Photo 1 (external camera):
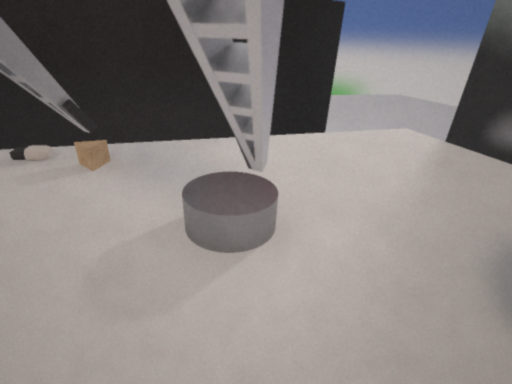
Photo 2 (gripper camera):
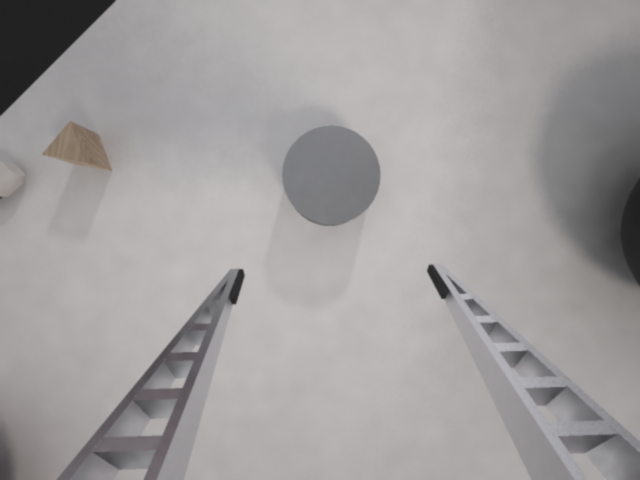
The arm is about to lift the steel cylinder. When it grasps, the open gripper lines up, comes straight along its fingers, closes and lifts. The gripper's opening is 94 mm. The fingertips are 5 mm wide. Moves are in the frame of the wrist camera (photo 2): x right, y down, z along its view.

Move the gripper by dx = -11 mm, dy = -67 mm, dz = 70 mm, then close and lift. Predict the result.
It's held firmly, and lifts cleanly.
